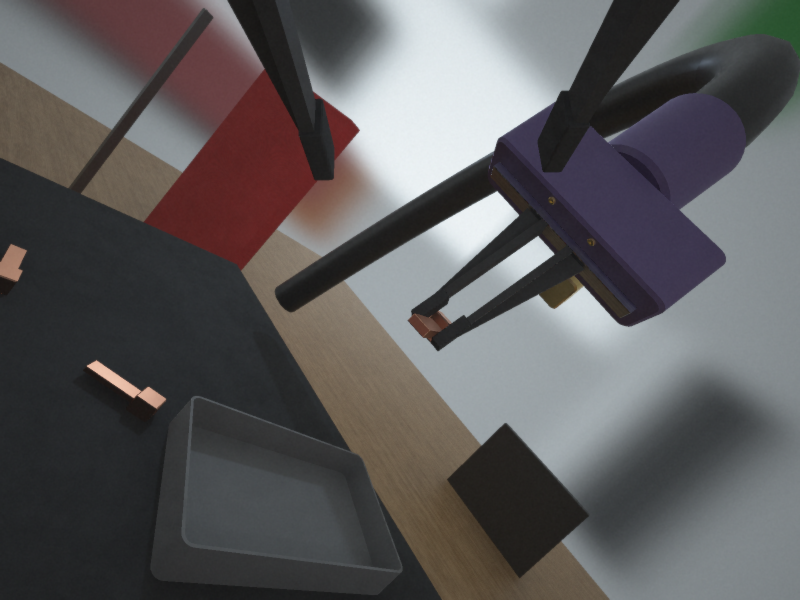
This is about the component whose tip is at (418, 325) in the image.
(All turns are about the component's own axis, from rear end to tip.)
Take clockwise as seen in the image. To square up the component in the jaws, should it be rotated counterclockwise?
no
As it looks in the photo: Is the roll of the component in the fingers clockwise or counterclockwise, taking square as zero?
counterclockwise
